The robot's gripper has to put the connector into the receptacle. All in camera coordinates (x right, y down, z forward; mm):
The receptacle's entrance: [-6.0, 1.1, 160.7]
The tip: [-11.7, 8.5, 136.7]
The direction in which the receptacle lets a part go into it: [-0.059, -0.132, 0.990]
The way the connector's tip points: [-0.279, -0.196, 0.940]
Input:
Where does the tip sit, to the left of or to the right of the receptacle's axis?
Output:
left
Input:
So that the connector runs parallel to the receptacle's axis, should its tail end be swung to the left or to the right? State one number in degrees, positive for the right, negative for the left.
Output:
-13
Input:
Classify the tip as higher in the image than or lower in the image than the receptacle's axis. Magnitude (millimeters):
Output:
lower, 4.2 mm
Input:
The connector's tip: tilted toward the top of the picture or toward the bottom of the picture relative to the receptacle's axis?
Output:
up
